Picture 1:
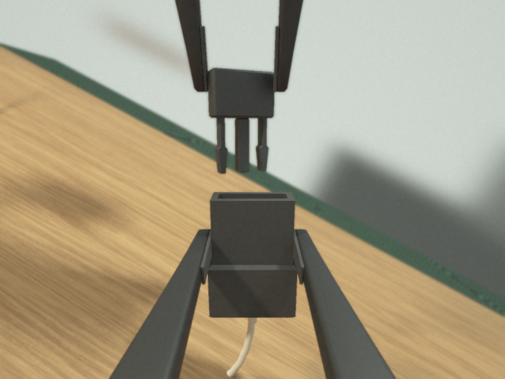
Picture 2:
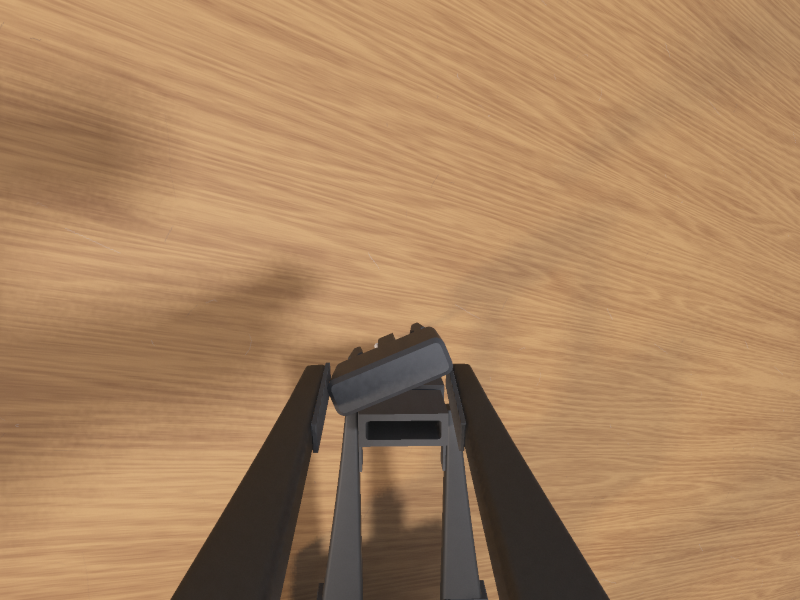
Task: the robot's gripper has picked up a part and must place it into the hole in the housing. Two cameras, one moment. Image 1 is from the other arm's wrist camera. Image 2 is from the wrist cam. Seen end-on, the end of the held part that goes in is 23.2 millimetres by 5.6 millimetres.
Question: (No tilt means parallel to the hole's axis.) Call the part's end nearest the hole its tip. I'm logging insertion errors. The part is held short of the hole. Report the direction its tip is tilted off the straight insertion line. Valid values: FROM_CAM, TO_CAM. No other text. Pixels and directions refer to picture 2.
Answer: FROM_CAM
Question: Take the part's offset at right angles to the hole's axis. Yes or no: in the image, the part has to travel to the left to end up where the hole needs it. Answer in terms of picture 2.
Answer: No
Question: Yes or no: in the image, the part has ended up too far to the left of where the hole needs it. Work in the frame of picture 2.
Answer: Yes
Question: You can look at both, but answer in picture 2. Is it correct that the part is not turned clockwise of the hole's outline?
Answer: Yes
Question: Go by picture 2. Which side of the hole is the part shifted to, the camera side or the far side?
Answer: The camera side, 28.3 mm.
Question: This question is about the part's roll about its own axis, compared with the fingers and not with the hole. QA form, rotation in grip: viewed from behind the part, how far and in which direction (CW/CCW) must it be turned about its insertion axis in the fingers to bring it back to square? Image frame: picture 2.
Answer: 22° CW
